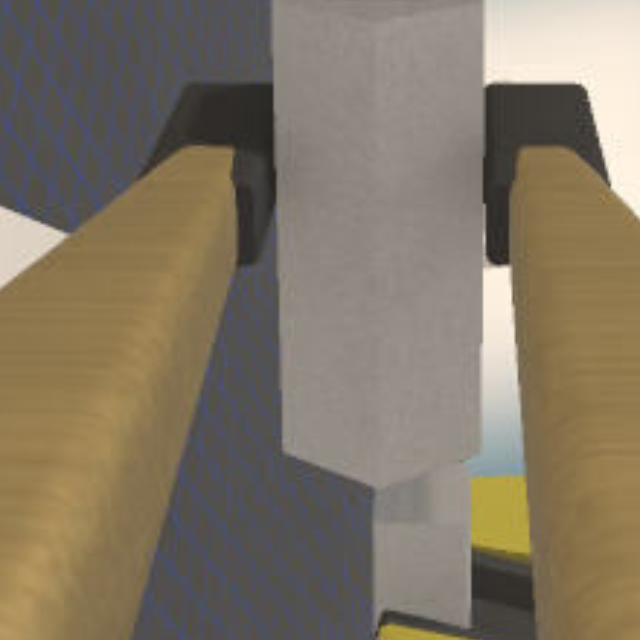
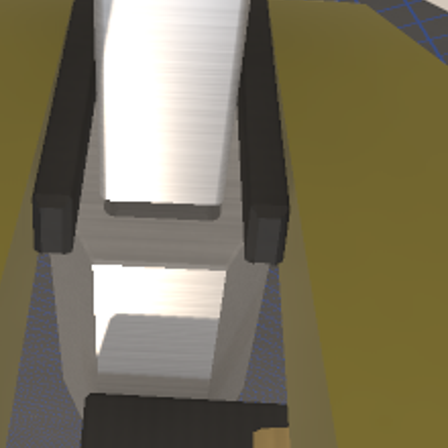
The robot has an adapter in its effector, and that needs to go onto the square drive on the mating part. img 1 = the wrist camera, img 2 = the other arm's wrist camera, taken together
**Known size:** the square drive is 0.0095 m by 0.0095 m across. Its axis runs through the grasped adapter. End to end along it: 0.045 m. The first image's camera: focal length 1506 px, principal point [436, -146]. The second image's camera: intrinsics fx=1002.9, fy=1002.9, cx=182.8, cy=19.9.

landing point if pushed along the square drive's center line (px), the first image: [385, 493]
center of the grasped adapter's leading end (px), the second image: [164, 169]
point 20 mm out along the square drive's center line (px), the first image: [422, 310]
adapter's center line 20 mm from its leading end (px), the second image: [158, 281]
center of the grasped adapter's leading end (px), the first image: [384, 421]
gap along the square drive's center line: 8.0 mm
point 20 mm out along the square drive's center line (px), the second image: [157, 275]
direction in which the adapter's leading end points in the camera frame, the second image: [0.04, -0.68, -0.73]
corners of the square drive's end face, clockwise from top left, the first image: [377, 462], [470, 463], [471, 524], [372, 523]
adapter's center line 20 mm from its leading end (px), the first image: [383, 234]
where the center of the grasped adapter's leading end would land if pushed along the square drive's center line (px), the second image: [167, 113]
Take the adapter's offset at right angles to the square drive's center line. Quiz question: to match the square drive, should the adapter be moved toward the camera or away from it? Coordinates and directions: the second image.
Toward it
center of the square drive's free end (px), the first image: [422, 492]
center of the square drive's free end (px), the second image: [164, 150]
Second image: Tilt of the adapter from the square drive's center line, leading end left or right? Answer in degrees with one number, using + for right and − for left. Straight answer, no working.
0
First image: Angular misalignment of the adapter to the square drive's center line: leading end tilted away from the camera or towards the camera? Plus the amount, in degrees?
0 degrees
